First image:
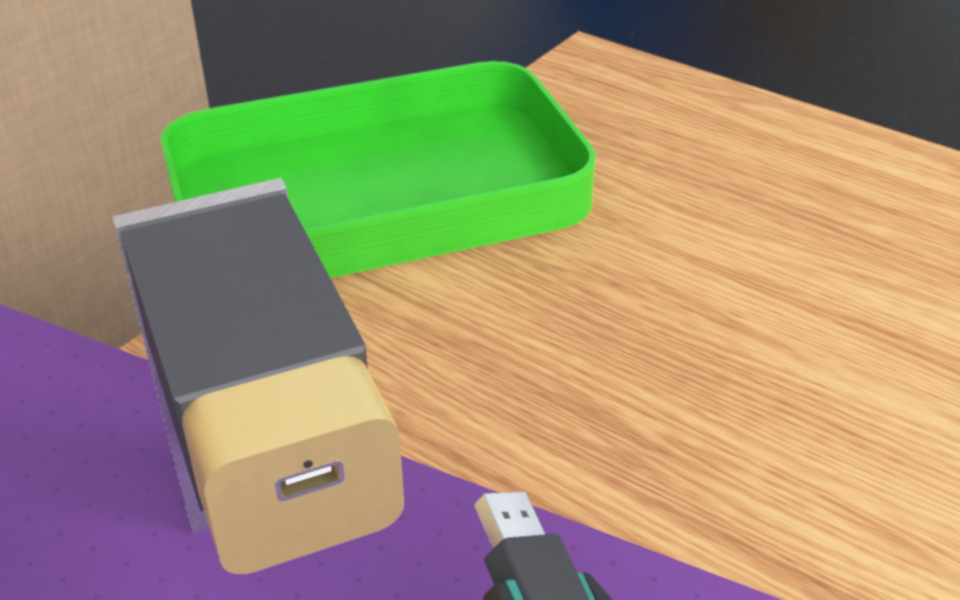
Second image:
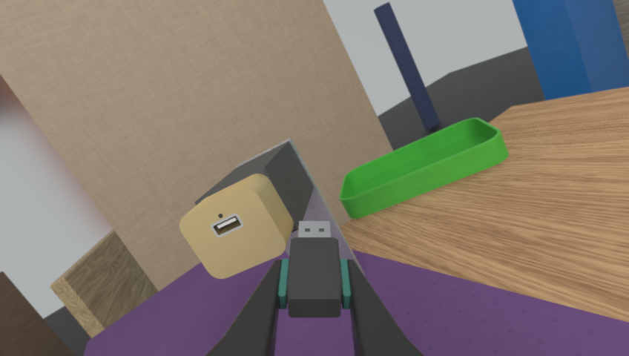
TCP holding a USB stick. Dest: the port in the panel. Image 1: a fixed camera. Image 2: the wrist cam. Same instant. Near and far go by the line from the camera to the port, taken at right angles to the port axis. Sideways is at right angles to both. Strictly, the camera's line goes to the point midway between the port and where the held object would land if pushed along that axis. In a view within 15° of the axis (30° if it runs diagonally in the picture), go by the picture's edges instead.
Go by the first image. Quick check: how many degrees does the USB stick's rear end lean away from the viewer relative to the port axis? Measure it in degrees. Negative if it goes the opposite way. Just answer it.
14
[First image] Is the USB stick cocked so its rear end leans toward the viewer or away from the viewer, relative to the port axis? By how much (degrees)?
14° away
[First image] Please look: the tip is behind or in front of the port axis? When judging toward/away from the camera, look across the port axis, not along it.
behind
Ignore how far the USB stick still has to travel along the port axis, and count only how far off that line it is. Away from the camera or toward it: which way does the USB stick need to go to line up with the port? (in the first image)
toward
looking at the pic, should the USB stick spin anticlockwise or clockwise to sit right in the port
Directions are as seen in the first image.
anticlockwise
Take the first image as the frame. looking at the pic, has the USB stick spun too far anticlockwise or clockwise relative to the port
clockwise
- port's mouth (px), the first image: (310, 480)
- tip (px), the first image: (499, 497)
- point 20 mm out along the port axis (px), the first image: (339, 552)
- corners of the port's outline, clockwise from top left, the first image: (279, 481), (337, 463), (339, 479), (282, 497)
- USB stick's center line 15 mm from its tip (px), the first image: (526, 558)
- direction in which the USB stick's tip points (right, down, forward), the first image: [-0.37, -0.76, 0.54]
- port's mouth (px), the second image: (227, 225)
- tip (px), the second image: (314, 225)
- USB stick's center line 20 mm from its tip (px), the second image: (314, 262)
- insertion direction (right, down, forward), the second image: [0.11, -0.30, 0.95]
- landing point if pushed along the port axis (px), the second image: (317, 214)
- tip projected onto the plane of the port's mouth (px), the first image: (481, 465)
